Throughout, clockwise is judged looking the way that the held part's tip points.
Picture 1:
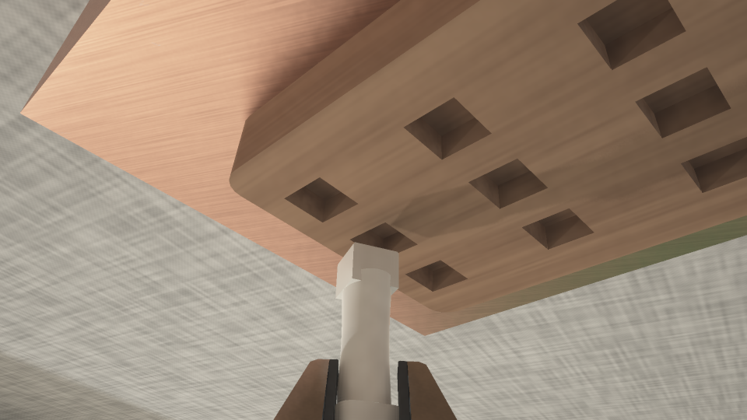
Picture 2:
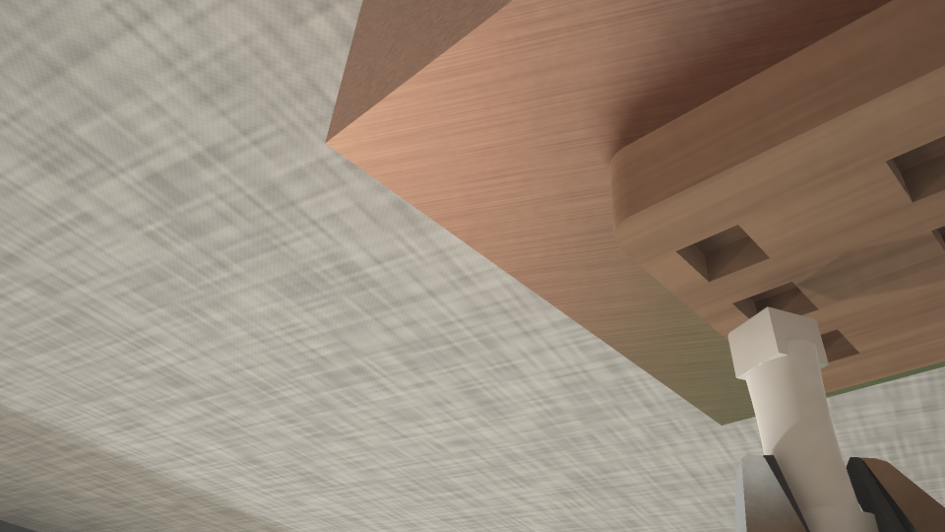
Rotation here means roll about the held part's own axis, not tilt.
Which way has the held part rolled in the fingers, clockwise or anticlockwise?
Clockwise

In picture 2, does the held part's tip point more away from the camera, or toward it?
Away
